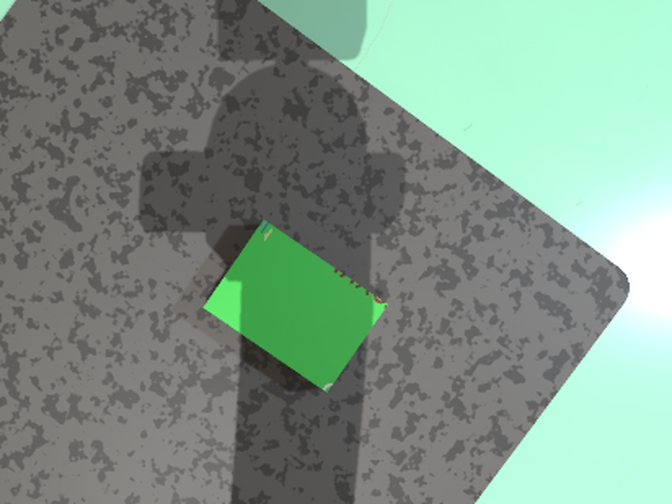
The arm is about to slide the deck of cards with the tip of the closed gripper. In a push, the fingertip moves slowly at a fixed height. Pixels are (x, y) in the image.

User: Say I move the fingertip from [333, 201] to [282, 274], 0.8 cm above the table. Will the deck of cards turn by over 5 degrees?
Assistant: Yes.
